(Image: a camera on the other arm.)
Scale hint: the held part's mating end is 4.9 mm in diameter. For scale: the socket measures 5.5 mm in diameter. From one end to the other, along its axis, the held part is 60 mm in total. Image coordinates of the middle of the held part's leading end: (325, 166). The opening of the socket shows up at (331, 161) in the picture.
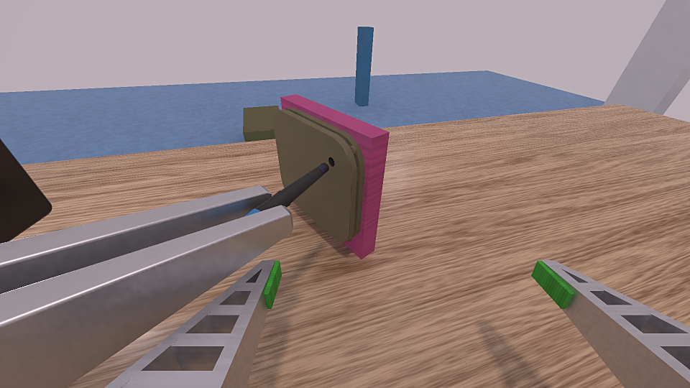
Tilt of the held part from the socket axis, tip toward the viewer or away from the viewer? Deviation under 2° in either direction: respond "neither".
Away
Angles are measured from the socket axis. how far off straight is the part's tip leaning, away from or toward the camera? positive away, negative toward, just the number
+14°
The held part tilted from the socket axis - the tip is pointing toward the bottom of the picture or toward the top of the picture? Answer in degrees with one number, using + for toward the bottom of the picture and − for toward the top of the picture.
-11
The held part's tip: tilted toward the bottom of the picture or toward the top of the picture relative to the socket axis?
Up
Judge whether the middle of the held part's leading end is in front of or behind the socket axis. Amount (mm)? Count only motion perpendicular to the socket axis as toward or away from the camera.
In front, 7.5 mm
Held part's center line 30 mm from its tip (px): (285, 197)
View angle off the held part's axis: 46°
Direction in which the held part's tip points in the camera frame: [0.52, -0.51, 0.68]
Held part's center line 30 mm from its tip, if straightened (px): (271, 188)
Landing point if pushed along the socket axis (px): (339, 161)
